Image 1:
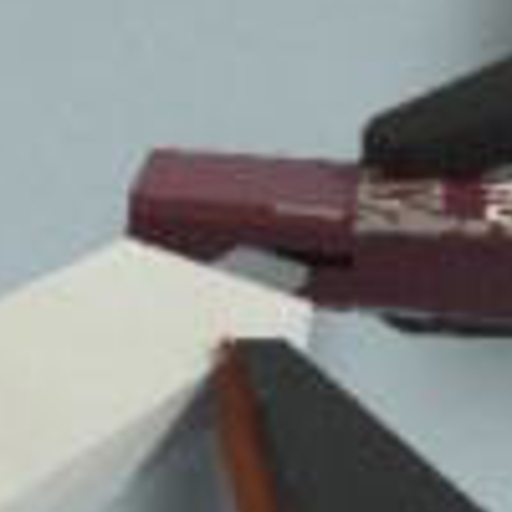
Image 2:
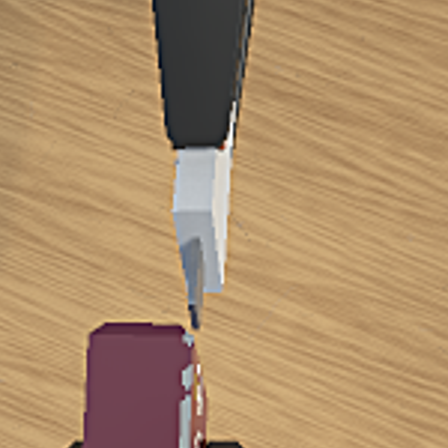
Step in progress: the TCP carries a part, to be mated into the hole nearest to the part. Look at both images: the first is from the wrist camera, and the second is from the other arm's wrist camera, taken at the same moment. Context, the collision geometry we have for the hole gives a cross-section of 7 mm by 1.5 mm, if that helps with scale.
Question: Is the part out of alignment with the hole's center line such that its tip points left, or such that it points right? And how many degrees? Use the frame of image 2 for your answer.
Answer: 2.1 degrees left
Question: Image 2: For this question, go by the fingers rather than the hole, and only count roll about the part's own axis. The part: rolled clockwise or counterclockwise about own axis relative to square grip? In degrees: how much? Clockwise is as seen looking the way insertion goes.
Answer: 5.7 degrees clockwise
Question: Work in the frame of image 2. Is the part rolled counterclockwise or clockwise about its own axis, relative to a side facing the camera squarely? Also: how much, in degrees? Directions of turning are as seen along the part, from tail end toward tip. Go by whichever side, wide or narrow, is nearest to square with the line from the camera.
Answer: Hard to tell from this view: somewhere between 26.0 degrees clockwise and 2.0 degrees counterclockwise. A closer look or another angle would help.
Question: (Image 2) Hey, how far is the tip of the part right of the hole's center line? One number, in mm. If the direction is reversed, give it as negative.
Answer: 3
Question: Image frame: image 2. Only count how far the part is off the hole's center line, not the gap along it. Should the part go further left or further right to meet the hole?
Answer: left
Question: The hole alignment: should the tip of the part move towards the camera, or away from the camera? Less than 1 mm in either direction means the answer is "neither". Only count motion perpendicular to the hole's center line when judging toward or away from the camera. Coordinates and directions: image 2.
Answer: towards
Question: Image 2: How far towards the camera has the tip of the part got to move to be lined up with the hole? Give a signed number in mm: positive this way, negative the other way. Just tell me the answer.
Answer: 3
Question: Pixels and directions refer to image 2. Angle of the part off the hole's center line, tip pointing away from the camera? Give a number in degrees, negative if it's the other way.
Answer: -23.9
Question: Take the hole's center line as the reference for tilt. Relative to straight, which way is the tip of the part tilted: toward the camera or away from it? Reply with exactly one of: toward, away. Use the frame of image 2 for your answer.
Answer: toward
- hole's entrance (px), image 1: (313, 259)
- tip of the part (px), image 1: (276, 262)
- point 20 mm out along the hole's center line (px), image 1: (297, 350)
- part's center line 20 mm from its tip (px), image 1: (147, 337)
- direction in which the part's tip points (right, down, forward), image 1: [0.58, -0.31, 0.75]
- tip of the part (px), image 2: (193, 317)
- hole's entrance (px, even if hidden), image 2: (171, 373)
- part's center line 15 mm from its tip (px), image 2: (200, 228)
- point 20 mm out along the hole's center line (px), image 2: (177, 219)
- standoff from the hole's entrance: 8 mm
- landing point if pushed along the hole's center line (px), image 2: (191, 377)
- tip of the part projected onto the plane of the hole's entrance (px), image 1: (283, 231)
